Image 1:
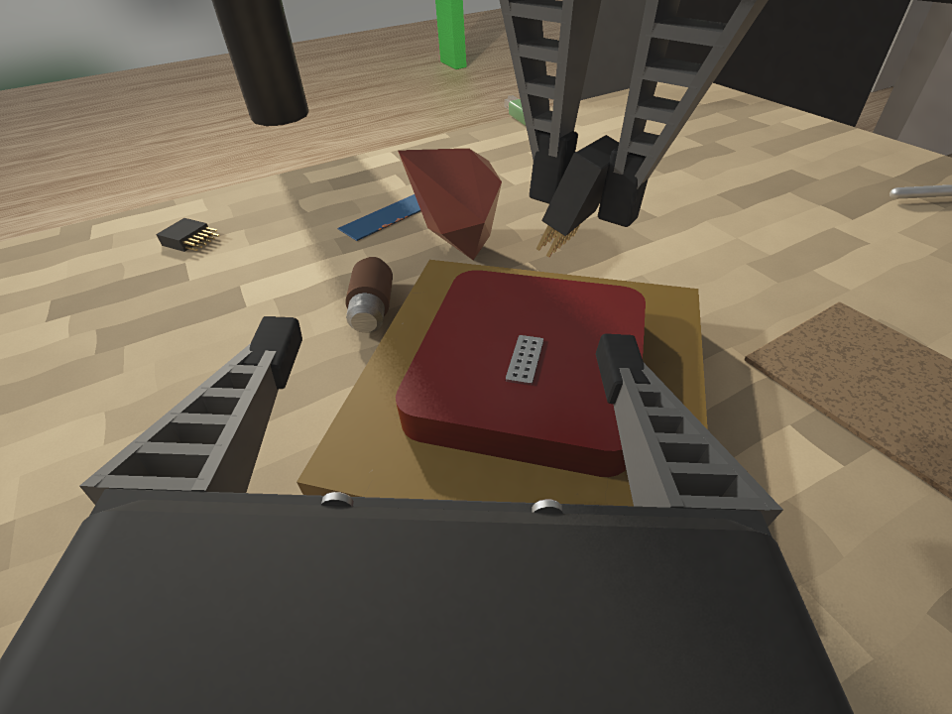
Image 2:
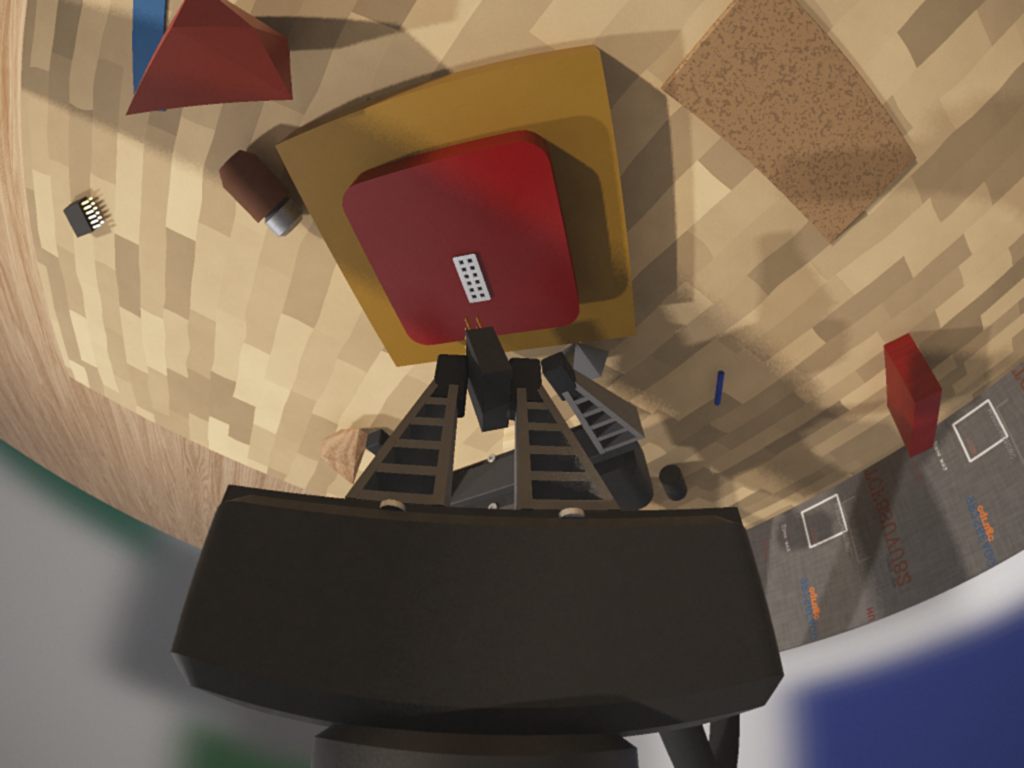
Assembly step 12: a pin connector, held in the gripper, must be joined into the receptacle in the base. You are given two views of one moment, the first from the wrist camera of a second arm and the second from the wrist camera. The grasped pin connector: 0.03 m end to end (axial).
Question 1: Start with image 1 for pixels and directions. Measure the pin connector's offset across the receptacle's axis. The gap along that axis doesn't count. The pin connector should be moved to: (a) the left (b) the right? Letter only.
a

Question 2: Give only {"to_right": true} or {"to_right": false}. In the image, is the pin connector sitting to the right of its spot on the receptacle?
{"to_right": true}

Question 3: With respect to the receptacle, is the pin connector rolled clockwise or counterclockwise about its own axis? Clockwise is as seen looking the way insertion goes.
Clockwise

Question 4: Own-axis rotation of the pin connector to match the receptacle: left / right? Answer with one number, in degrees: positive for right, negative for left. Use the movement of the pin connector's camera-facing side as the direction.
18

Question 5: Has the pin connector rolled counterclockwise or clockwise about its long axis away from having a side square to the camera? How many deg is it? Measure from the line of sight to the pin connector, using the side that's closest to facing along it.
12 deg clockwise

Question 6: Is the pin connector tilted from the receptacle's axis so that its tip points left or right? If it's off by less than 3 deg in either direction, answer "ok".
Left

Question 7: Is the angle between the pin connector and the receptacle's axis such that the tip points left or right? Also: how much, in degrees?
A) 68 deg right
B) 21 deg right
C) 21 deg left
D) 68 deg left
C

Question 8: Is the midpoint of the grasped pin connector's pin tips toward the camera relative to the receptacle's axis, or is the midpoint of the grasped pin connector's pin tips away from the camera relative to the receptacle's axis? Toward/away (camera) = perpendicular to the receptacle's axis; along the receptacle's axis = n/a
Away

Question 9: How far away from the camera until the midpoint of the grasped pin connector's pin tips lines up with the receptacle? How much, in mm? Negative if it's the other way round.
-5.0
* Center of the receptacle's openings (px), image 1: (525, 357)
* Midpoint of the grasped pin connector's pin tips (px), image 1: (556, 242)
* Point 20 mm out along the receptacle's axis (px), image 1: (526, 313)
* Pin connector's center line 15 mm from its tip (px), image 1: (578, 198)
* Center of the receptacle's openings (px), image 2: (472, 279)
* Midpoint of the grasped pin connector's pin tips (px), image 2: (472, 340)
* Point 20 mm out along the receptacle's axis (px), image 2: (465, 311)
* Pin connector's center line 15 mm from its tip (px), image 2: (483, 369)
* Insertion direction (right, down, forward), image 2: [0.06, -0.75, 0.65]
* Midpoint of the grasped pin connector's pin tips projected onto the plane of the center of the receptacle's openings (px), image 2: (485, 263)
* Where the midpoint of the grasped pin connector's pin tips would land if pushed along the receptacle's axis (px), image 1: (549, 349)

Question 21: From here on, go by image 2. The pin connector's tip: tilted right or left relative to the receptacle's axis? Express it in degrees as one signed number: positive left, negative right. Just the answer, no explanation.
18
